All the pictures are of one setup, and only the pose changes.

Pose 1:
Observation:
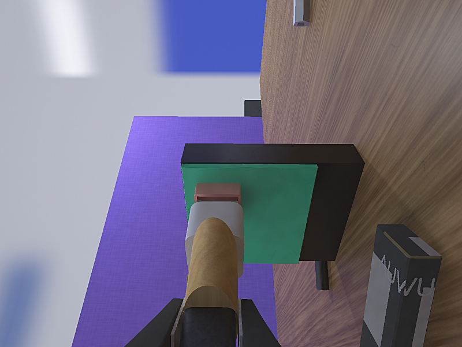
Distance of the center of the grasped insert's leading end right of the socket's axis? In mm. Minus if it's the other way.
0
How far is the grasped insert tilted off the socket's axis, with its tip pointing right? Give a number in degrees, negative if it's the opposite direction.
0
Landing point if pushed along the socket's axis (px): (218, 211)
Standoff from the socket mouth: 2 mm

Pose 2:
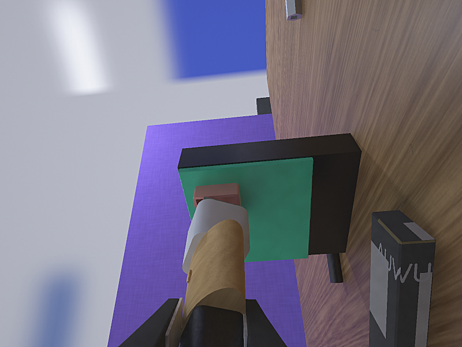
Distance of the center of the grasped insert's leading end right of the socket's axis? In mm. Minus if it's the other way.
0
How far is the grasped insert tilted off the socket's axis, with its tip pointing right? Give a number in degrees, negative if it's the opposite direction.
0
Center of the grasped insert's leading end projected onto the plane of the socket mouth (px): (218, 210)
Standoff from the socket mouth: 3 mm

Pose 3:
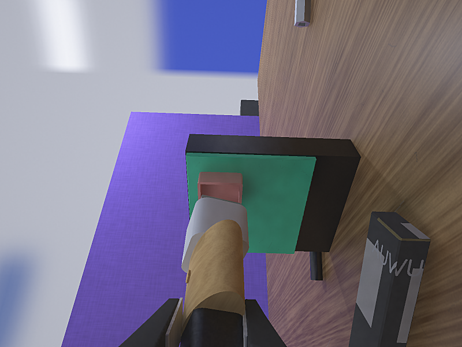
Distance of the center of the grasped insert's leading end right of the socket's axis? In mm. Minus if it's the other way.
-1
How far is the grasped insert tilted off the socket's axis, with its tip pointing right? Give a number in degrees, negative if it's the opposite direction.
-1
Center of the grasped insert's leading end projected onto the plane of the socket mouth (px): (217, 197)
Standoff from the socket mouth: 11 mm

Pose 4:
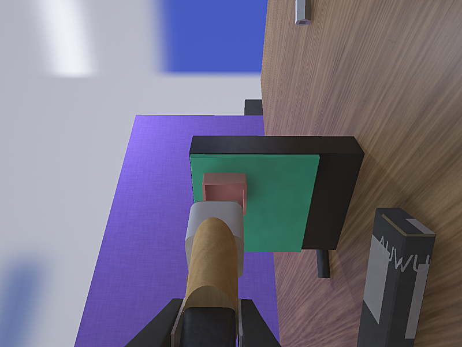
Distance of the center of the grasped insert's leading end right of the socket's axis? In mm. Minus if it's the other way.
-3
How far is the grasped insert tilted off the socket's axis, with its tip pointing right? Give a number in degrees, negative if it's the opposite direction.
0
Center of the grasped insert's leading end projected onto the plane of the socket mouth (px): (218, 199)
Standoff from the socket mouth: 12 mm

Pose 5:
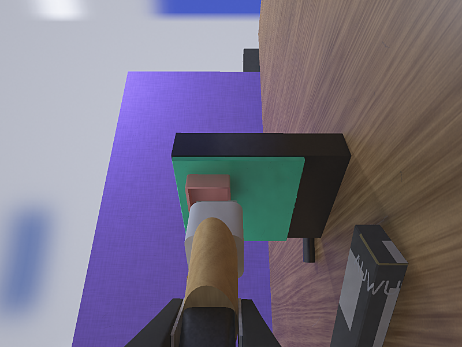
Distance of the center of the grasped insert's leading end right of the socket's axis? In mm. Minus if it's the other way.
5
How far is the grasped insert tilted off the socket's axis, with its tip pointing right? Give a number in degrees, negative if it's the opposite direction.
1
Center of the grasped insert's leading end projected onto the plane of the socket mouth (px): (218, 198)
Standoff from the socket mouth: 11 mm

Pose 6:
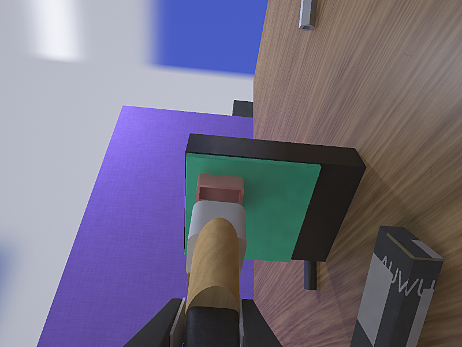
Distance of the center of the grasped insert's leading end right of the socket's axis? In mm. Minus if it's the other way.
0
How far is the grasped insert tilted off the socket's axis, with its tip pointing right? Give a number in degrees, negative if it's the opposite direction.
0
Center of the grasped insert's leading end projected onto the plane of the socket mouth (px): (218, 209)
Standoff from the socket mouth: 4 mm

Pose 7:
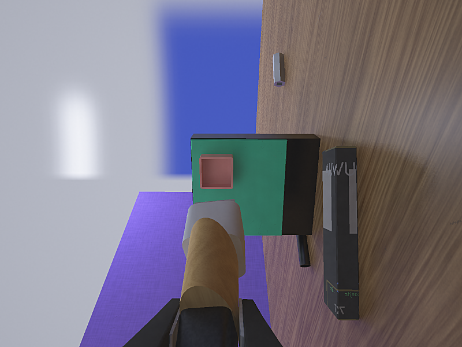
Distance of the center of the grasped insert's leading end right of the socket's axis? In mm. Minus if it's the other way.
4
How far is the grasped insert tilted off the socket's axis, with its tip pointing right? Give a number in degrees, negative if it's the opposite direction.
-2
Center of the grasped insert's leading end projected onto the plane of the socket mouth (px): (222, 176)
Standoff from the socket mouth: 62 mm

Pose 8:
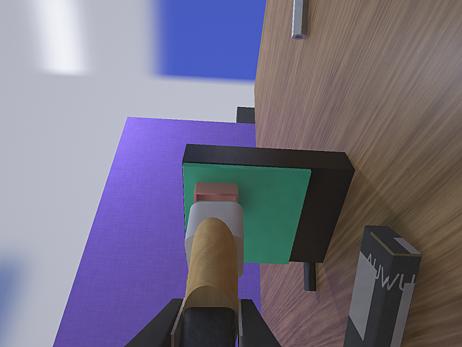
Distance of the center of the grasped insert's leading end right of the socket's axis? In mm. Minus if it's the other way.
1
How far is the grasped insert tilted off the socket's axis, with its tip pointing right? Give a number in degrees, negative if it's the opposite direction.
0
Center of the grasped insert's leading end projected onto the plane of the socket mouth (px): (218, 203)
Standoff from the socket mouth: 9 mm
